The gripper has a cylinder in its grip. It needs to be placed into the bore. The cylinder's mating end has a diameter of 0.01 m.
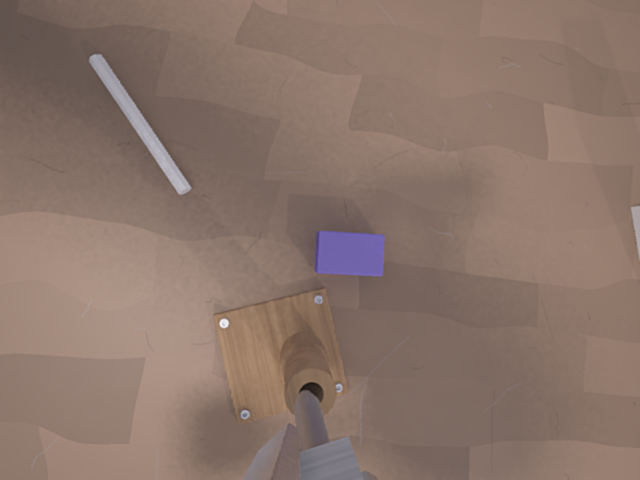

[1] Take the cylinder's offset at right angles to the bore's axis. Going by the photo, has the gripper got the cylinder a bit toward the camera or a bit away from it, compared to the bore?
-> A bit toward the camera, 3 mm.

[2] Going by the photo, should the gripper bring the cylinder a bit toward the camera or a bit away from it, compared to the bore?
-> A bit away from the camera, 3 mm.

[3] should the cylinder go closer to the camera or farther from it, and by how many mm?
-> farther from the camera, 3 mm

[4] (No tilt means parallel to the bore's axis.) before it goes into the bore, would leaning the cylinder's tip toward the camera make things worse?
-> yes

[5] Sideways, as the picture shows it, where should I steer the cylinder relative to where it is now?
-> Further right

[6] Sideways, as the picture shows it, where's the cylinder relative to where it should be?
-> Too far left
